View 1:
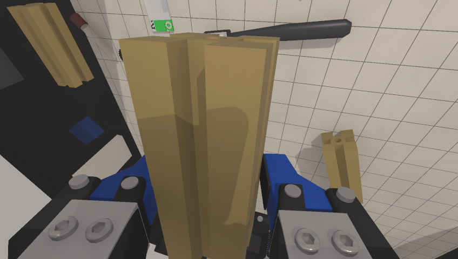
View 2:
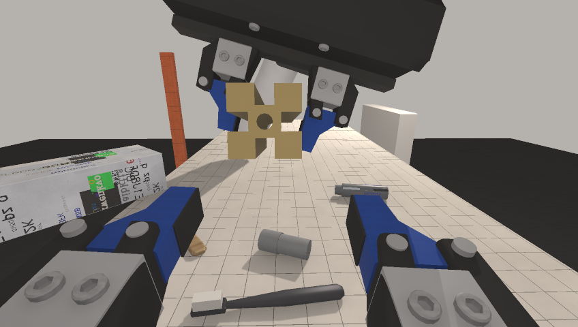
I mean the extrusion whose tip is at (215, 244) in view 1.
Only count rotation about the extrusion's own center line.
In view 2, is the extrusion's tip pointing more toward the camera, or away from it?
Toward
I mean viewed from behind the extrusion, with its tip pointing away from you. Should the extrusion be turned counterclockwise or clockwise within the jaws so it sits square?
Counterclockwise
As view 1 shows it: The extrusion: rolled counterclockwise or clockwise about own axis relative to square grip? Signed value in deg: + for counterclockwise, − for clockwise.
-15
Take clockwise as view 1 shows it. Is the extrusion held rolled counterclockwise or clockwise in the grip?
Clockwise
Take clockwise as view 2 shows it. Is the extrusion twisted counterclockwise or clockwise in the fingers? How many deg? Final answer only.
Counterclockwise, 15 degrees
